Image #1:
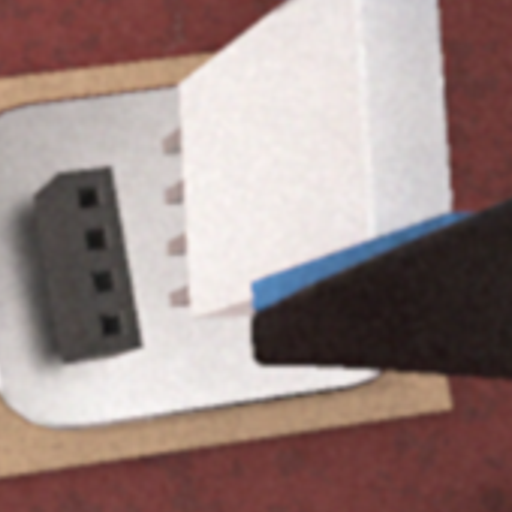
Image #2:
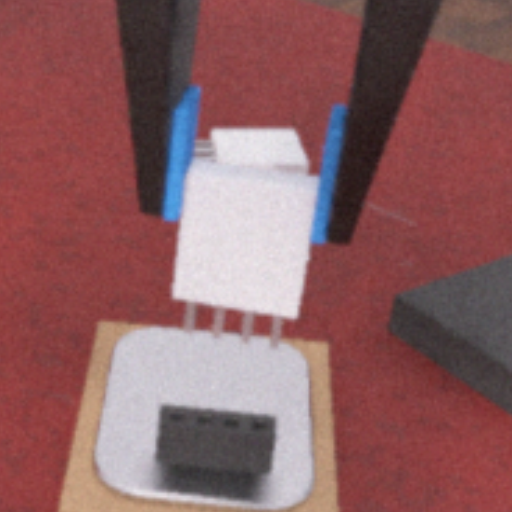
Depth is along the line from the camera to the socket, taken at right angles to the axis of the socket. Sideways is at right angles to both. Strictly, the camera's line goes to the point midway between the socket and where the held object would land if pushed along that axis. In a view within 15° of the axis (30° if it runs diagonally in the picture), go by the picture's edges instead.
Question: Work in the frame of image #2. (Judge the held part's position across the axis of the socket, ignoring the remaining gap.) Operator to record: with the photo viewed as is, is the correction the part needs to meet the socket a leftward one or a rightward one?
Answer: Leftward
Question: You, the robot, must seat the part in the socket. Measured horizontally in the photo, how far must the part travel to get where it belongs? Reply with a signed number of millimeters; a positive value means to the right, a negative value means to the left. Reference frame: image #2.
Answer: -0.7 mm
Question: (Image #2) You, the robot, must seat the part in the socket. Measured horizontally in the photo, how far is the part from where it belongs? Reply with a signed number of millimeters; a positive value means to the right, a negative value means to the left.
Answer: +0.7 mm
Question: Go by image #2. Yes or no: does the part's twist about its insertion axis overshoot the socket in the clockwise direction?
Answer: Yes
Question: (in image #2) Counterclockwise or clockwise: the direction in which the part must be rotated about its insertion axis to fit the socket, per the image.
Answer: counterclockwise
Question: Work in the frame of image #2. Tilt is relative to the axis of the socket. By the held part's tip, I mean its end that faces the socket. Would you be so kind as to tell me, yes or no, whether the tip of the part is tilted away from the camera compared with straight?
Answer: No
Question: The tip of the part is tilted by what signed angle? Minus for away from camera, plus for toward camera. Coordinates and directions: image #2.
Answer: +2°
